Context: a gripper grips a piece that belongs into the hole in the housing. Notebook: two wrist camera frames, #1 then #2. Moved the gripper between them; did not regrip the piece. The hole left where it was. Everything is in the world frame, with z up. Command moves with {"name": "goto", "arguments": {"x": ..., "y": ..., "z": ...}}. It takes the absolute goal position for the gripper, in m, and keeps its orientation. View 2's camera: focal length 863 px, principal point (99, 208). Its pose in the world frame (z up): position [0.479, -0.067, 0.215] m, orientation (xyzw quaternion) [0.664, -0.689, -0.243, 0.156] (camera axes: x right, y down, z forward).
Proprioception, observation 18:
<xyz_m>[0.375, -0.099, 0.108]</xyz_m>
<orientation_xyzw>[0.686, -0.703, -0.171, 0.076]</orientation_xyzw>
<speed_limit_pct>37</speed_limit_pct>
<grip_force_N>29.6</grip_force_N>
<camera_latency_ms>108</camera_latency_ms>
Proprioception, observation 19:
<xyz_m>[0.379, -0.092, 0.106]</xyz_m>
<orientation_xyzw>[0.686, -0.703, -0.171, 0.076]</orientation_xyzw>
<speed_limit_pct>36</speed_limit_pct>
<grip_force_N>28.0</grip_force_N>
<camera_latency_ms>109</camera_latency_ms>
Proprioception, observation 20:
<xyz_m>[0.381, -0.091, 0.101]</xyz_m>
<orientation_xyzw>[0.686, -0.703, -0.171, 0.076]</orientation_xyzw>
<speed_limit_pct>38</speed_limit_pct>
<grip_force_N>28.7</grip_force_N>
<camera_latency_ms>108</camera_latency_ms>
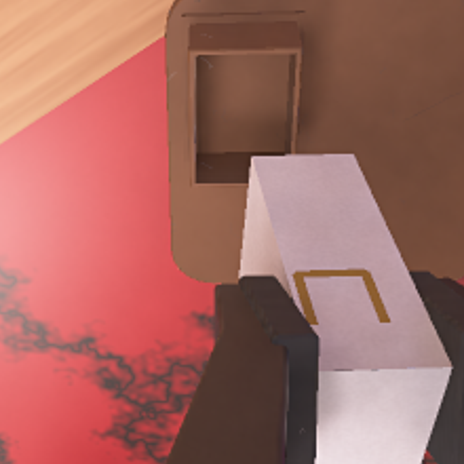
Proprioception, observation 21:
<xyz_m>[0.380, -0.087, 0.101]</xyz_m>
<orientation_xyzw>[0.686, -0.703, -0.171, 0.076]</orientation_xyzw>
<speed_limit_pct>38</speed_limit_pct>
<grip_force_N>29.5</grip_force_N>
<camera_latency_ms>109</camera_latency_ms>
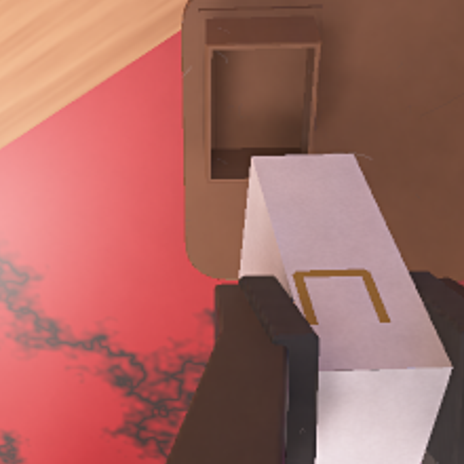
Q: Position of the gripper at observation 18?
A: [0.375, -0.099, 0.108]
